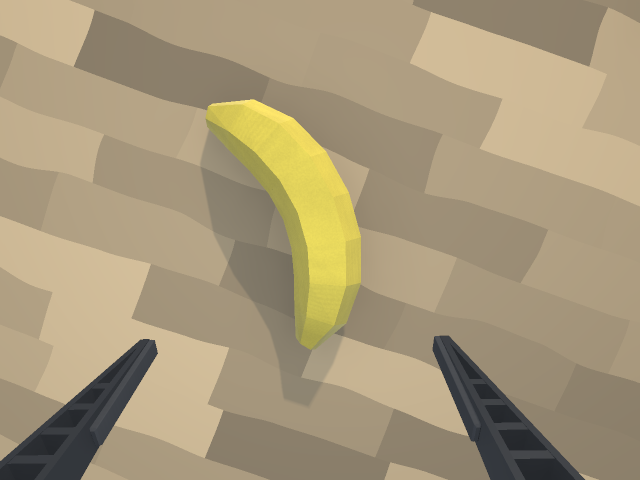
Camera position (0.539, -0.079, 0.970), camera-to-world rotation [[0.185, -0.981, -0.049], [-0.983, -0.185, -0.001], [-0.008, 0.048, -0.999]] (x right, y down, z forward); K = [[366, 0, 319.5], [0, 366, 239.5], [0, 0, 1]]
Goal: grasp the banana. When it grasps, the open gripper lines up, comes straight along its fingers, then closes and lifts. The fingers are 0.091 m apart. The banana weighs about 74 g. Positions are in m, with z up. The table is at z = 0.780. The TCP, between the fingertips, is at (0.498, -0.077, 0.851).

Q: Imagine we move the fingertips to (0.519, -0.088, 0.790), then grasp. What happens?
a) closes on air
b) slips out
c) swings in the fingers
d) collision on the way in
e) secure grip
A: e

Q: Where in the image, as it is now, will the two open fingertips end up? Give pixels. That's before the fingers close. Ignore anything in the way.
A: (242, 267) and (426, 264)

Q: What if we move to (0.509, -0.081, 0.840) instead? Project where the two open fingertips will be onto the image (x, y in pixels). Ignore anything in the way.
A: (185, 310) and (439, 306)

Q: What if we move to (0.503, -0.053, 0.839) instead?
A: (107, 310) and (359, 306)

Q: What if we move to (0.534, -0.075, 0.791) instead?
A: (219, 234) and (406, 231)

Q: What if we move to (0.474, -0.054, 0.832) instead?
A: (109, 379) and (345, 376)

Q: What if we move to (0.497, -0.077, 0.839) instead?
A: (170, 337) and (422, 334)

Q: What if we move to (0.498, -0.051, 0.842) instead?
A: (98, 324) and (354, 321)
